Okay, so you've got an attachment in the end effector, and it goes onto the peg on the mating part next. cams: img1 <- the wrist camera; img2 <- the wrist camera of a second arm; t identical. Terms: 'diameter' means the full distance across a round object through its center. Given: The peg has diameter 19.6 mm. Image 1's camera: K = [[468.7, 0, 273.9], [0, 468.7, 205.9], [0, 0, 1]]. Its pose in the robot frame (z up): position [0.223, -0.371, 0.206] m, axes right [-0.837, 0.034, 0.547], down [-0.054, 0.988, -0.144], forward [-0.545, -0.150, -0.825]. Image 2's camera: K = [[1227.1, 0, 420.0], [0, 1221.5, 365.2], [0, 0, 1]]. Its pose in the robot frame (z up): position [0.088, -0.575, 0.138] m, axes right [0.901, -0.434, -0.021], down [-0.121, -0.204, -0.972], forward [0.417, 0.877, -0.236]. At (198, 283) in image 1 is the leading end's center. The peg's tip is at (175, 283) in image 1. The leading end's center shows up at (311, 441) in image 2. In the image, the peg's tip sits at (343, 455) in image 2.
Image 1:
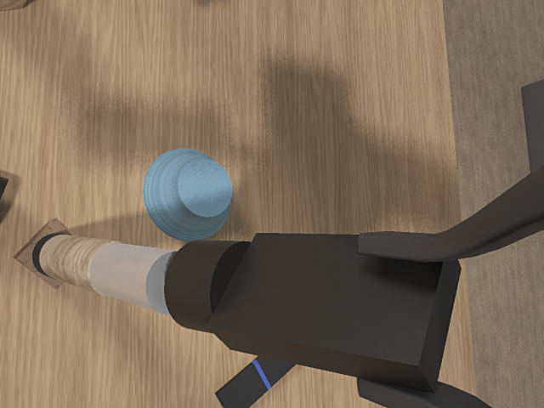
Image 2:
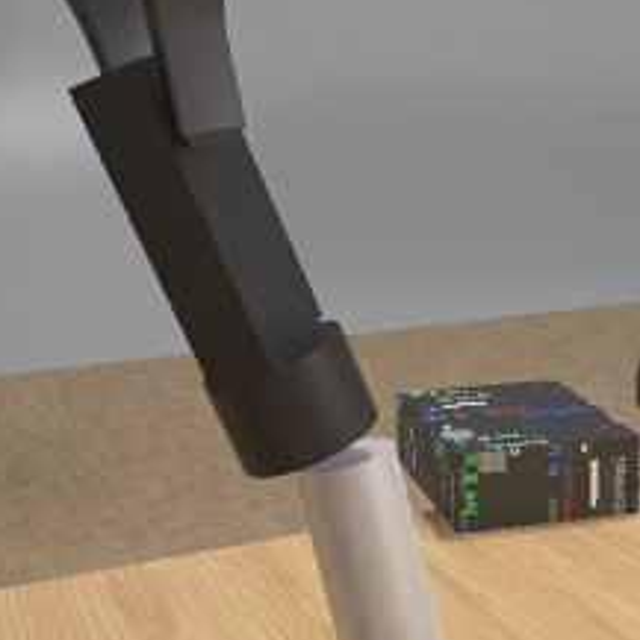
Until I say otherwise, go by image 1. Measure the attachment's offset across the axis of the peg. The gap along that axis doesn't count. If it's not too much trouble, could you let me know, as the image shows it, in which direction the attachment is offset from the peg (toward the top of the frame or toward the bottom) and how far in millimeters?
Toward the top of the frame, 1.3 mm
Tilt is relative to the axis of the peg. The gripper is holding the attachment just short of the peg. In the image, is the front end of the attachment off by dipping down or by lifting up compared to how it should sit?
down
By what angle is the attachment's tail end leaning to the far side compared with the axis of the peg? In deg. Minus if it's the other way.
10
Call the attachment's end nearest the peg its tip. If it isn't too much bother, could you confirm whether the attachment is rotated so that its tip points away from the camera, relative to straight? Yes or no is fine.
No
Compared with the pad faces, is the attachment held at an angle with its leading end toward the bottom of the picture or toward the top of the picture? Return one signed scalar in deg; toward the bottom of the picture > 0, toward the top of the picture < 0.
1
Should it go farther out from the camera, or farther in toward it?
Farther in toward the camera, 5.3 mm.
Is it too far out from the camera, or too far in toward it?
Too far out from the camera, 5.3 mm.
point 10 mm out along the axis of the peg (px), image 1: (192, 287)
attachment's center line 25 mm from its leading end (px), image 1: (262, 291)
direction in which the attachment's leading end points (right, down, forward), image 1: [-0.80, 0.02, 0.60]
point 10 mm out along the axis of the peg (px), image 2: (331, 404)
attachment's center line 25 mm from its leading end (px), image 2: (256, 321)
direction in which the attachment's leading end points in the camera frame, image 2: [0.37, 0.89, 0.28]
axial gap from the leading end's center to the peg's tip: 4.5 mm
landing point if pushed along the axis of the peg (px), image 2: (317, 464)
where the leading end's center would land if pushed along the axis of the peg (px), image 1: (190, 282)
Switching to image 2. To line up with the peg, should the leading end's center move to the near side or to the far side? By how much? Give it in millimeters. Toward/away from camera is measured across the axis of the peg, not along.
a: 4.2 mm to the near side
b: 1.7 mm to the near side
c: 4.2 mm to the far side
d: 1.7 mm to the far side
d
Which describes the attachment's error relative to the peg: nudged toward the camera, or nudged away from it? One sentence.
It's nudged toward the camera.
